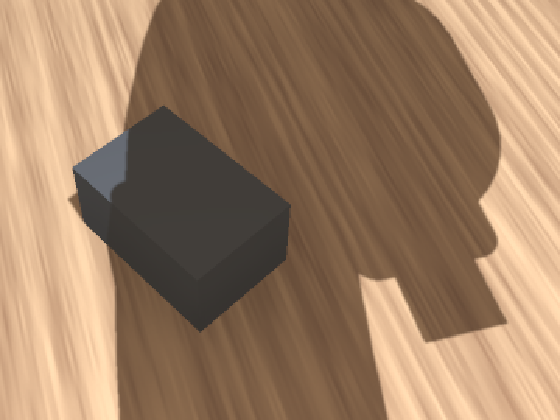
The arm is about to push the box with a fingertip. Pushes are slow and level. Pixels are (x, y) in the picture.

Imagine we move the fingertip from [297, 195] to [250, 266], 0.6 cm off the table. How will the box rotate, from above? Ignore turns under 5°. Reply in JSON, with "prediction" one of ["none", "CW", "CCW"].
{"prediction": "CW"}
